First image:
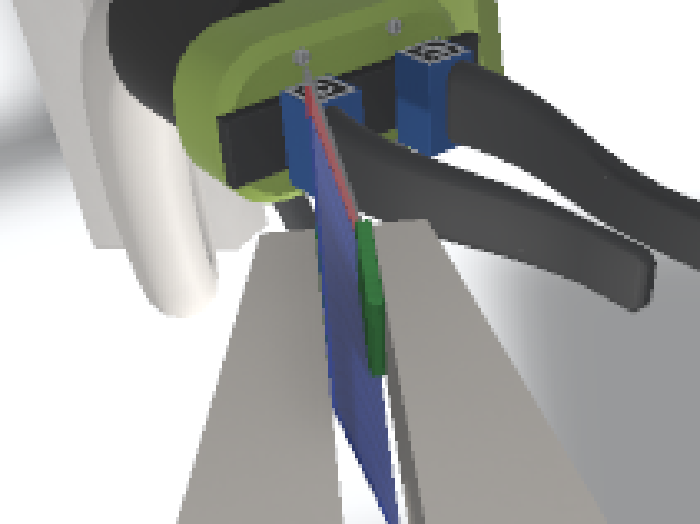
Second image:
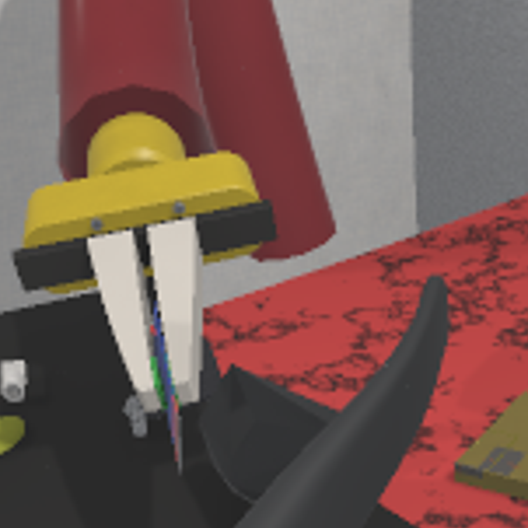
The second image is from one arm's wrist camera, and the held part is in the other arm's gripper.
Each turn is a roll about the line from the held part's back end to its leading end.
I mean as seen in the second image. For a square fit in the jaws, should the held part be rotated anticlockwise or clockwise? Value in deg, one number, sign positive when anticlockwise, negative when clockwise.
13
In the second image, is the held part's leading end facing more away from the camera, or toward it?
toward
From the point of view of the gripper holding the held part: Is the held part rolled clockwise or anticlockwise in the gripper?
anticlockwise
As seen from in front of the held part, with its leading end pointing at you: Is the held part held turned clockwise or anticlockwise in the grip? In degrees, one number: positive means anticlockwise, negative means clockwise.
-13
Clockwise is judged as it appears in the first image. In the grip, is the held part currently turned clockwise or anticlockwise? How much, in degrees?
anticlockwise, 13°
